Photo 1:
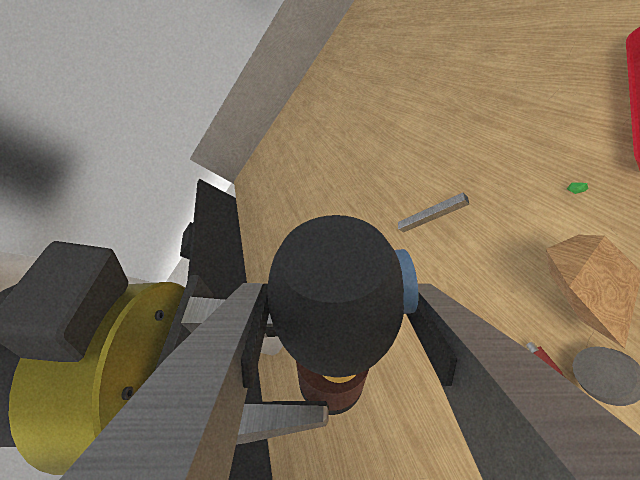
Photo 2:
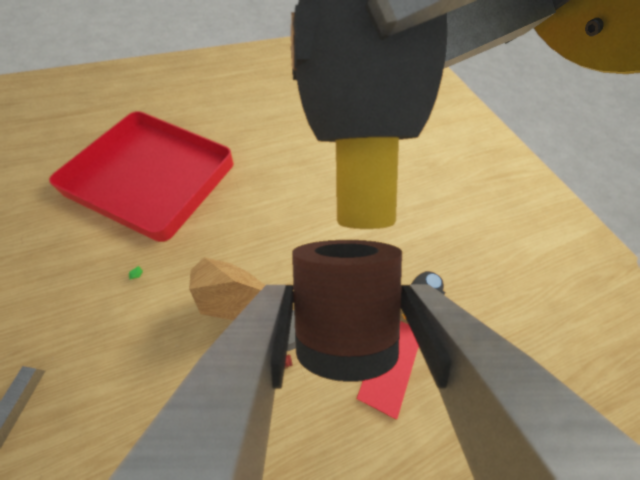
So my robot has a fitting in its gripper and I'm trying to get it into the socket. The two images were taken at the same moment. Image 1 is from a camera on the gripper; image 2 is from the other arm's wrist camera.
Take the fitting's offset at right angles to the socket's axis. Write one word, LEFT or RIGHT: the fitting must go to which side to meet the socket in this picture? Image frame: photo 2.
LEFT
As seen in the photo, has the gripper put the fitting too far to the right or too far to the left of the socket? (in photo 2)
It has put it too far to the right.
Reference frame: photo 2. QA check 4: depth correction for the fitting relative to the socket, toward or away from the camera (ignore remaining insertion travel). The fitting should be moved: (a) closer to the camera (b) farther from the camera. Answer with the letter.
a
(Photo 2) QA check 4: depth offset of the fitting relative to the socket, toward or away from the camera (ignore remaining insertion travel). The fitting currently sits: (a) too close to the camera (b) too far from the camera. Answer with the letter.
b
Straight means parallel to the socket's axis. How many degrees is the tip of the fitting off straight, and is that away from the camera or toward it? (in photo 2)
4°, away from the camera
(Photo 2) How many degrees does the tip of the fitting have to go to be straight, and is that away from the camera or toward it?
4°, toward the camera
